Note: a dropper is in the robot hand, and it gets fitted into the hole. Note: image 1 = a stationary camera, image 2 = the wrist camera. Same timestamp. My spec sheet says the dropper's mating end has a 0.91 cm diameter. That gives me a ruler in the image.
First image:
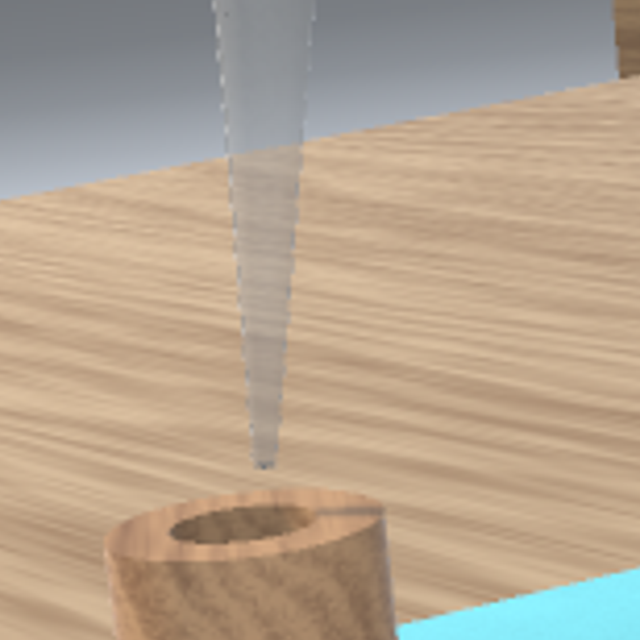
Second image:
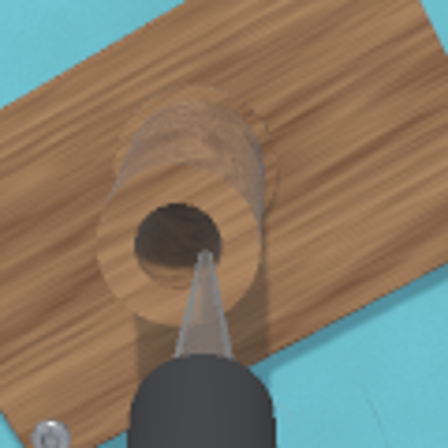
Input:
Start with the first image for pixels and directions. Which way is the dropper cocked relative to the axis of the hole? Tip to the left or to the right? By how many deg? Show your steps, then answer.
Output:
Tip at (264, 465)
30 mm back along its center line: (264, 81)
If it were straight, that would be at (220, 83)
The difference has a component of 44.2 px to the right
At about 13.16 px/mm, that's 44.2 / 13.16 = 3.4 mm
Its rear end leans asin(3.4 / 30) = 7° that way, so its tip points to the left
Answer: 7 deg left
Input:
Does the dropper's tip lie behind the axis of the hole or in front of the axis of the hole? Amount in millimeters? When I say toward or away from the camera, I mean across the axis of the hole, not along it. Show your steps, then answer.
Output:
The first image: tip at (264, 465), hole at (243, 524)
The second image: tip at (205, 257), hole at (178, 246)
Let g be the gap along the axis, d the offset away from the first image's camera, and s the offset to the right in the first image
s ≈ 2.2 mm
In the first image it looks 4.3 mm out along the axis: 0.97 g + 0.23 d = 4.3
In the second image it looks 3.8 mm across the axis (right is positive): 0.75 d + 0.67 s = 3.8
Solving: g = 3.7 mm, d = 3.1 mm
Answer: 3.1 mm behind
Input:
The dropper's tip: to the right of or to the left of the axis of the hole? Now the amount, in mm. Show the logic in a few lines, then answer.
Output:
Tip at (264, 465), hole at (243, 524)
Gap along the axis ≈ 3.7 mm
Pushed straight in, it lands at (269, 511)
Its miss has a component of 27.8 px to the right
Scale that way ≈ 12.77 px/mm
Offset = 27.8 / 12.77 = 2.2 mm
Answer: 2.2 mm right
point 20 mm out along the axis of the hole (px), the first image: (213, 270)
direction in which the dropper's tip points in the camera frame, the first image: [0.01, 0.96, 0.28]
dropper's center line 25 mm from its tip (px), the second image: (203, 336)
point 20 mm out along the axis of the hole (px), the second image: (168, 289)
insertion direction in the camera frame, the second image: [0.04, -0.38, 0.93]
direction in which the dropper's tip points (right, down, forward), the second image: [0.00, -0.47, 0.88]
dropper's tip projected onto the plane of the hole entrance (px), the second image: (206, 249)
